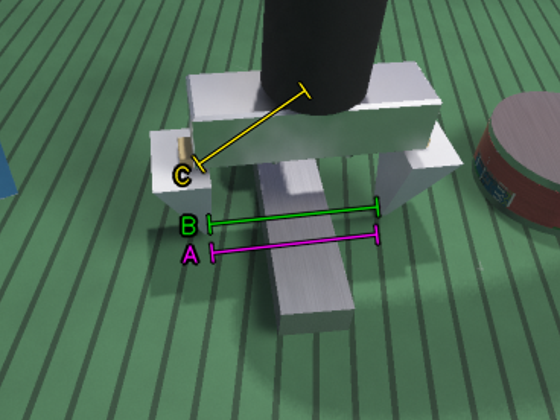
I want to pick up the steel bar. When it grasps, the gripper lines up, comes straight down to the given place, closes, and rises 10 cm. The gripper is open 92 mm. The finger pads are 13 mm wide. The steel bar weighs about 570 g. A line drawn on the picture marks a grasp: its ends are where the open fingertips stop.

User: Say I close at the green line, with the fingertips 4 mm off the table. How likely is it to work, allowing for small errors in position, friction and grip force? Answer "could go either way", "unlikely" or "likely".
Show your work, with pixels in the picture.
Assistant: Open fingertips: [209, 224] and [377, 207]
Way in: clear.
The fingers overlap it by 14 mm from their tips.
Width at the pads: 33 mm
Once gripped, the pads press on it head-on.
Weight: about 570 g
Center of mass: [294, 216], 5 mm horizontally from the middle of where it's gripped
The pads can hold that.
Answer: likely
